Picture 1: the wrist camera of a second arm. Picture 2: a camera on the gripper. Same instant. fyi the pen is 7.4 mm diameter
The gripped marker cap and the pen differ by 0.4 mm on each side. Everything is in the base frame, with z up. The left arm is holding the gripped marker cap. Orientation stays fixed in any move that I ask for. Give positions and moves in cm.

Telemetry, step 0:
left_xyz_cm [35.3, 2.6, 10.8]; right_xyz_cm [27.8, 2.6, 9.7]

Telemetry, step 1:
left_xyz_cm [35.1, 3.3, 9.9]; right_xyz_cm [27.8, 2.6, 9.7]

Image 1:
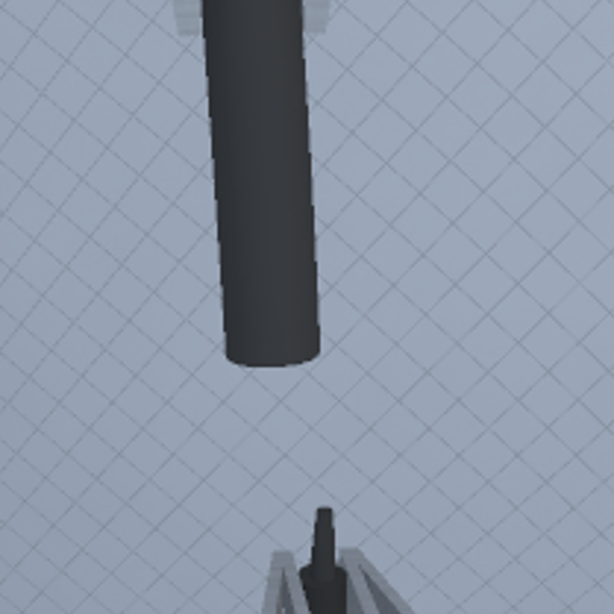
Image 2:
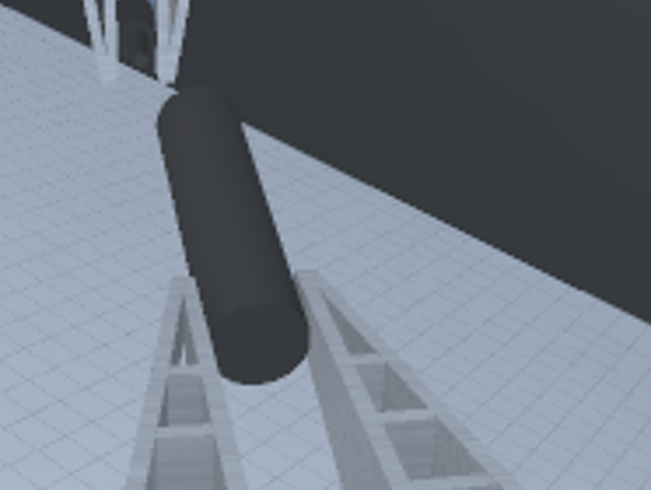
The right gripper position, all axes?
[27.8, 2.6, 9.7]

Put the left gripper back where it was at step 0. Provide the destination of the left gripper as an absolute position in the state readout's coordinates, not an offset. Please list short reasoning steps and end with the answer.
Now at [35.1, 3.3, 9.9]
Move by [0.2, -0.7, 0.9]
x: 35.1 + 0.2 = 35.3
y: 3.3 - 0.7 = 2.6
z: 9.9 + 0.9 = 10.8
Answer: [35.3, 2.6, 10.8]

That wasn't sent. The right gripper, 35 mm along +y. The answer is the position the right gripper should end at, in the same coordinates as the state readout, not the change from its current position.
[27.8, 6.1, 9.7]
